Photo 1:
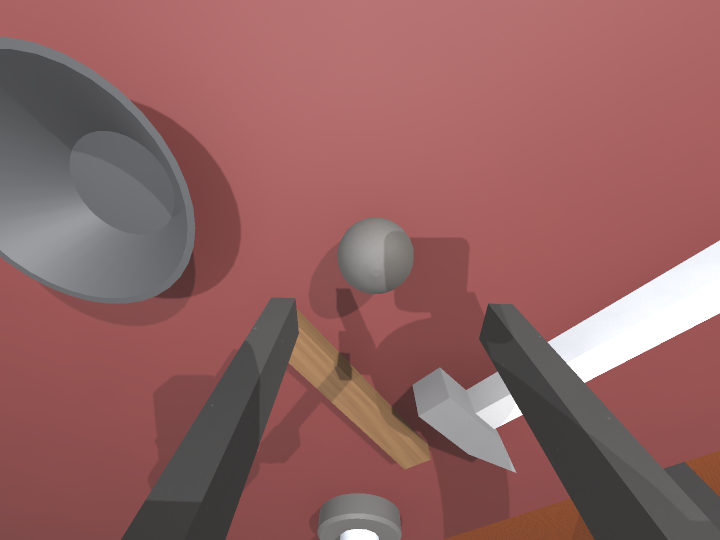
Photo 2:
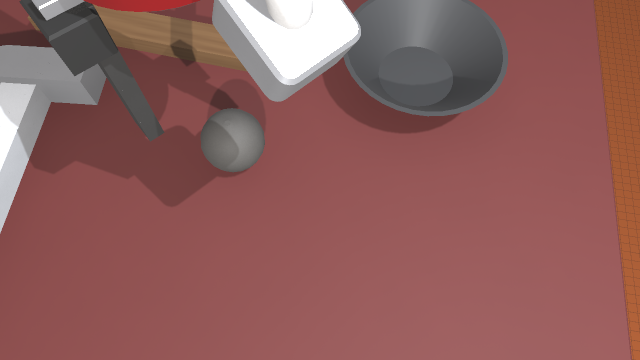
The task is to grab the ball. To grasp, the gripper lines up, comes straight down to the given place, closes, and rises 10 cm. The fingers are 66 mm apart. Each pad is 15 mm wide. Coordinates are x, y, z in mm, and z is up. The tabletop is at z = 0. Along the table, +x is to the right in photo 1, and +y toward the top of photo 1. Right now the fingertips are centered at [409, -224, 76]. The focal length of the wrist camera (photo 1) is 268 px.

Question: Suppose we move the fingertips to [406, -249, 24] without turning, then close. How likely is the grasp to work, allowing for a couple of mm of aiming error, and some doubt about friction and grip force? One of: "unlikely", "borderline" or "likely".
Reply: unlikely

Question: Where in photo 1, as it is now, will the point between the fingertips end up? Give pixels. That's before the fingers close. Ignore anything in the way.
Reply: [374, 300]

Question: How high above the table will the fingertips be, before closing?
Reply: 24 mm

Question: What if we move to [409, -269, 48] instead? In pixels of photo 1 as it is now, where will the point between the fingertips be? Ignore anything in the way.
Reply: [381, 358]

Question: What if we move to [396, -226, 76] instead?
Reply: [352, 321]

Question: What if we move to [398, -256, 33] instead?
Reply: [359, 319]
